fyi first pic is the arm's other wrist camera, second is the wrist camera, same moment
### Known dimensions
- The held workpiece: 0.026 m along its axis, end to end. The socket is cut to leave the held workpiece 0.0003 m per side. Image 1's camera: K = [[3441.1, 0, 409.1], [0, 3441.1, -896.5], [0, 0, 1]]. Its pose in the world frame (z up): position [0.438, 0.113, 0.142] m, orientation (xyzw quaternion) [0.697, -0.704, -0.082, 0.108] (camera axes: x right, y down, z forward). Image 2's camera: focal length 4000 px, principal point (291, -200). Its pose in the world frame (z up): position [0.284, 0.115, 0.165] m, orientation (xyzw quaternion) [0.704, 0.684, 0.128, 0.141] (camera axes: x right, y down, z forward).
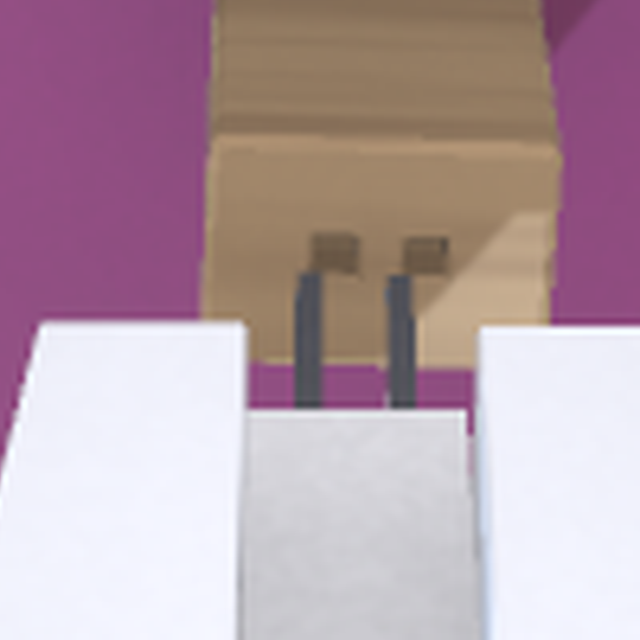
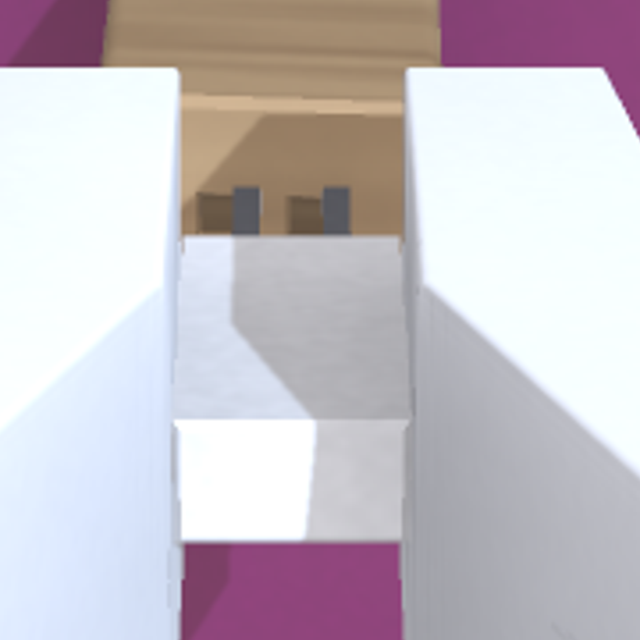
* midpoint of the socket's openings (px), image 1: (380, 259)
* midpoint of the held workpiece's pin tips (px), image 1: (354, 284)
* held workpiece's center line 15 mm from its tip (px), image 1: (357, 577)
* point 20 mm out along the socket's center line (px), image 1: (397, 611)
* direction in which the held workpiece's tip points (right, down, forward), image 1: [-0.02, -0.36, 0.93]
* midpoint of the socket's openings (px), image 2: (266, 218)
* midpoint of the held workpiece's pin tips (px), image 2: (291, 199)
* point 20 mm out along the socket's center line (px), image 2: (255, 488)
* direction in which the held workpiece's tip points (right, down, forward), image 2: [0.00, -0.28, 0.96]
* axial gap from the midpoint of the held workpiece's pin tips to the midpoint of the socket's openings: 0 mm
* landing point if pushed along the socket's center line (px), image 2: (291, 196)
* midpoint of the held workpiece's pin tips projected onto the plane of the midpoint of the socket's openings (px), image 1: (354, 280)

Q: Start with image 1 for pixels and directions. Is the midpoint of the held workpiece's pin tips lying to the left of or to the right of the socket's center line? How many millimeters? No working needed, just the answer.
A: left, 1 mm

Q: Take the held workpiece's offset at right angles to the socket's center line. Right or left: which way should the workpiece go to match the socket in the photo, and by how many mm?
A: Right, 1 mm

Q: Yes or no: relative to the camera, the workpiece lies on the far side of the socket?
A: Yes

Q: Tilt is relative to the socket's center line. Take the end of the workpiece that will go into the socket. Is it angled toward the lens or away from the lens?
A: Toward the lens

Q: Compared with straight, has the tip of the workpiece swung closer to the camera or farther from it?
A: closer
